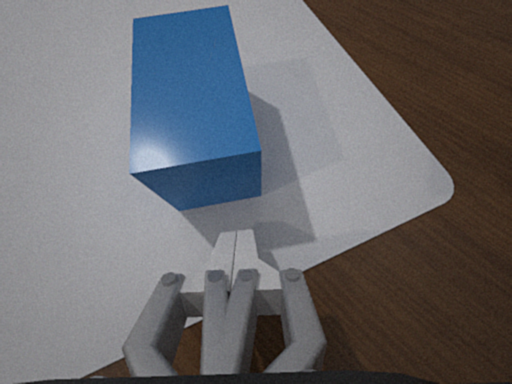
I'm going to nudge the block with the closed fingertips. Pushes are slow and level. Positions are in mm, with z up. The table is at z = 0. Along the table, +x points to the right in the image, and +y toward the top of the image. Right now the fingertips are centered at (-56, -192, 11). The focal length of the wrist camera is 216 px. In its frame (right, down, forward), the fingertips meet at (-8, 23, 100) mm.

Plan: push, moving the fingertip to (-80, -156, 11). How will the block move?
It slides, and turns clockwise by about 15° (seen from above).

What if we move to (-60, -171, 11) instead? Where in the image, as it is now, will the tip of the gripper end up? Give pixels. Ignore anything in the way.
(231, 199)

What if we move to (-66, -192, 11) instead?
(215, 241)
